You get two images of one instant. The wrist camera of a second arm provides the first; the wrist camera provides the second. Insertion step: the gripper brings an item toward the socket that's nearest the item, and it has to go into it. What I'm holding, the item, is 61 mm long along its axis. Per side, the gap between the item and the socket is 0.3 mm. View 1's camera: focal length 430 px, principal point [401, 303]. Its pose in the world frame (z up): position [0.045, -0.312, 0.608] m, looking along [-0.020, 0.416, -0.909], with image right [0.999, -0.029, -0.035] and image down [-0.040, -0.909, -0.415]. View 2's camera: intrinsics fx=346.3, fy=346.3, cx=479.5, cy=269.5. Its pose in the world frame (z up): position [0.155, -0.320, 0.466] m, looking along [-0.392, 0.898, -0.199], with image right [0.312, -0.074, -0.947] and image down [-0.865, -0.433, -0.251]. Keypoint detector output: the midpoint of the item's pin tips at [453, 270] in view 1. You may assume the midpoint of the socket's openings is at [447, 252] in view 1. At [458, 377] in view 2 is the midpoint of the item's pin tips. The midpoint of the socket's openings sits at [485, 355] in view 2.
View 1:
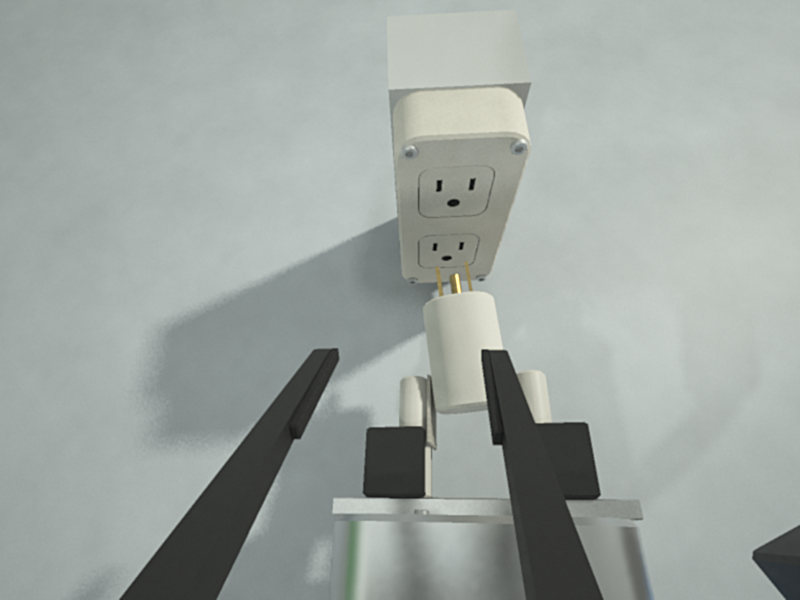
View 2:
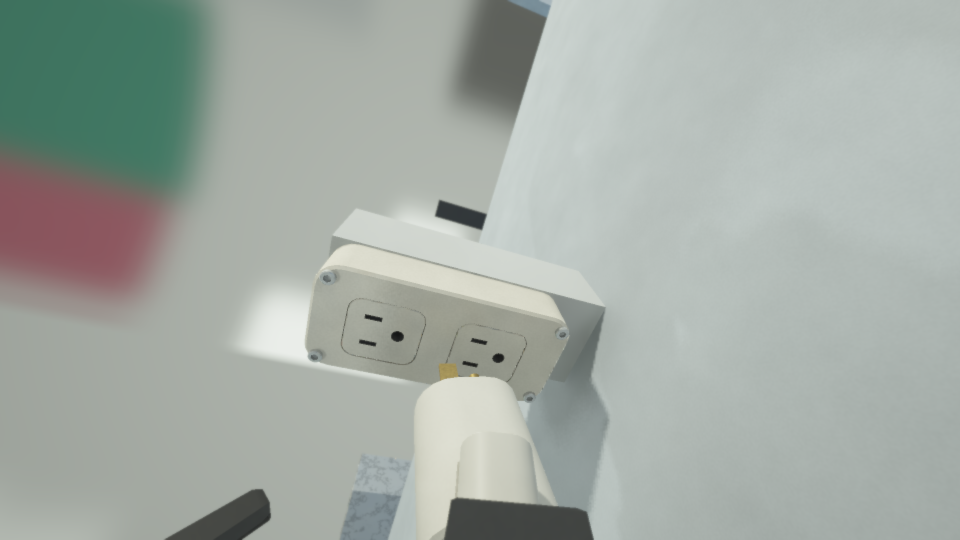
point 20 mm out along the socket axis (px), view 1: [450, 288]
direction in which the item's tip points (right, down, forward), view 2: [-0.19, -0.39, 0.90]

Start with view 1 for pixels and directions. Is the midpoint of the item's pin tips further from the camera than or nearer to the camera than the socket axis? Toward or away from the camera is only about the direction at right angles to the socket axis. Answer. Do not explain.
nearer

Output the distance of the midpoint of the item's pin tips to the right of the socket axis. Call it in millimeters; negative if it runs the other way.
1.8

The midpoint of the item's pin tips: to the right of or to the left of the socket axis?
right
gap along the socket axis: 17.5 mm

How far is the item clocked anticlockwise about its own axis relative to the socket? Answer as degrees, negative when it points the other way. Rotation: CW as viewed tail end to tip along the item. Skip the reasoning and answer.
10

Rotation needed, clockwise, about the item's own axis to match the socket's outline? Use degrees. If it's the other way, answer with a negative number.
10

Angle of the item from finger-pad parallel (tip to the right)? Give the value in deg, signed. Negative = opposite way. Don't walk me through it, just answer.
-5

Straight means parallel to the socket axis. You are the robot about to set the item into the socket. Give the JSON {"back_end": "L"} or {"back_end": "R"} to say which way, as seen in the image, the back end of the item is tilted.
{"back_end": "R"}

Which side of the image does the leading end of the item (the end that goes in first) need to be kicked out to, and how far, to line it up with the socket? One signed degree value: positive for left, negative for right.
-3°
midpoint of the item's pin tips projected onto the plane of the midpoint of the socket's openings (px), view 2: [458, 348]

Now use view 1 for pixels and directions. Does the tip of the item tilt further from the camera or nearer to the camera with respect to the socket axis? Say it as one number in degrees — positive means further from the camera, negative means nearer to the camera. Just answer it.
-6

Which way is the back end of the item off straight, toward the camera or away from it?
Away from the camera, by 6°.
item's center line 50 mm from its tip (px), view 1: [470, 382]
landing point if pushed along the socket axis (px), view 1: [450, 237]
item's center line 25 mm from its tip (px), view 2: [469, 430]
